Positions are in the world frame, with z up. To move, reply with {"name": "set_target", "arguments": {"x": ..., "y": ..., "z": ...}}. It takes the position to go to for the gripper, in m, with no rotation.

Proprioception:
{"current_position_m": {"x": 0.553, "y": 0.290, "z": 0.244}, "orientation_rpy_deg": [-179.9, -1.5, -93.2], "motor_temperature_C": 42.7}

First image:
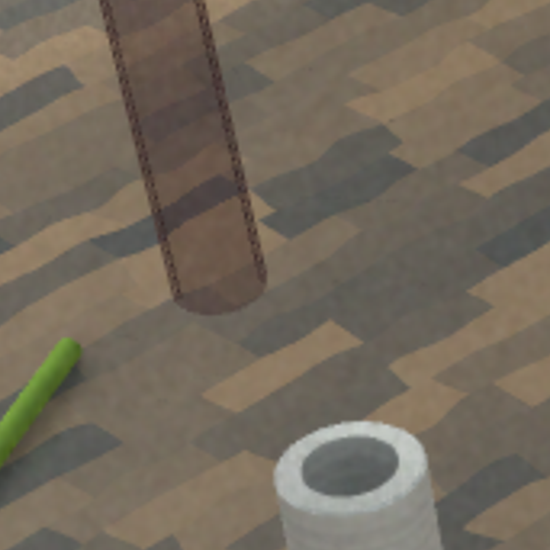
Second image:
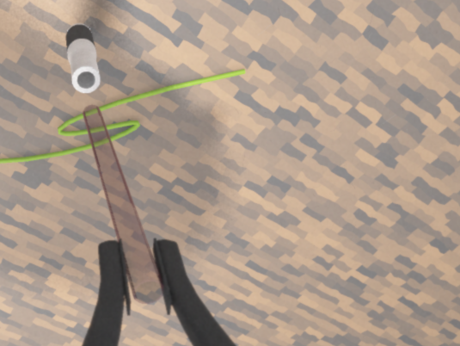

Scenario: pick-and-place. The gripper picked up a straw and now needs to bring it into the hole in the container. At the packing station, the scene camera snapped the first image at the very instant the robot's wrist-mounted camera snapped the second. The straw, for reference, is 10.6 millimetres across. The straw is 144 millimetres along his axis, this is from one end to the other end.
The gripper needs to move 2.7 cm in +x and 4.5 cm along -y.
{"name": "set_target", "arguments": {"x": 0.580, "y": 0.245, "z": 0.244}}
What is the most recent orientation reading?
[-179.9, -1.5, -93.2]
